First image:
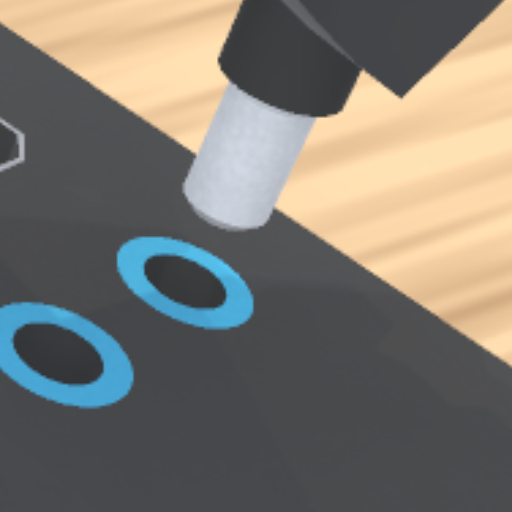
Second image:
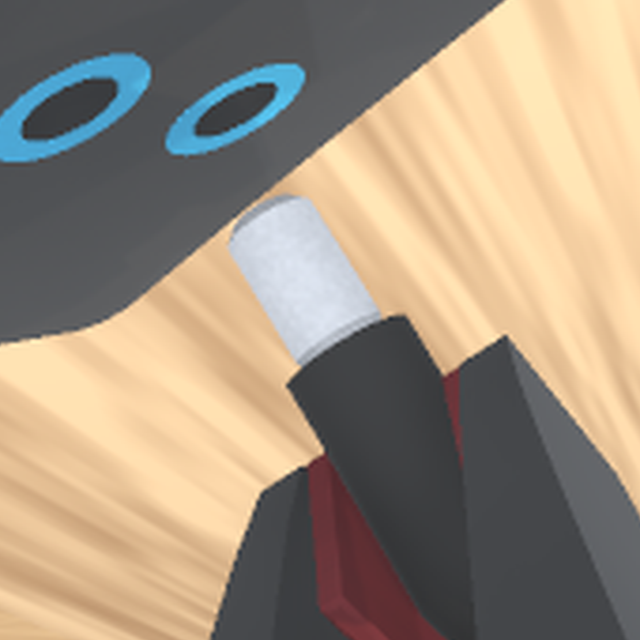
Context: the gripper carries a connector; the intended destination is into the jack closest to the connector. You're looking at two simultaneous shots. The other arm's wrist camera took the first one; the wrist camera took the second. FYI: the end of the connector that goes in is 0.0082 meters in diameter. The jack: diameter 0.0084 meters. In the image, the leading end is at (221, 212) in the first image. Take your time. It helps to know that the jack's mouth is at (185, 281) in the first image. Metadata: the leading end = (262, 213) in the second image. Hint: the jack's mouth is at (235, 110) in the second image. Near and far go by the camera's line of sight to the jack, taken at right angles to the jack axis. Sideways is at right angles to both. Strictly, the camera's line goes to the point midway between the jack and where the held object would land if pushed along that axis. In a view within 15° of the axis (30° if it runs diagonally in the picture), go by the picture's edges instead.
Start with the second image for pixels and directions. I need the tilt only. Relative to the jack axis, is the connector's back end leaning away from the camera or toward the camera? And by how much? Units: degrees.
toward, 1°

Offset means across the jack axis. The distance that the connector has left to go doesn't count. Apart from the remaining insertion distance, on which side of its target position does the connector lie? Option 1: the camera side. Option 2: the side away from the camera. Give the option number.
1
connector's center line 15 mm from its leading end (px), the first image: (285, 70)
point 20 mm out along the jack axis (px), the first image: (271, 107)
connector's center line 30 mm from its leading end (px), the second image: (446, 518)
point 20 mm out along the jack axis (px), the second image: (347, 302)
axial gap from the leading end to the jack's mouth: 10.1 mm
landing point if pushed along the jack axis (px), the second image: (206, 117)
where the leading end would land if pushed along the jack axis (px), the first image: (178, 297)

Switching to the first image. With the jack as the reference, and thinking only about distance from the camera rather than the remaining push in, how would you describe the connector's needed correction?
Further from the camera

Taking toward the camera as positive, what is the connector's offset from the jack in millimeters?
3.2 mm
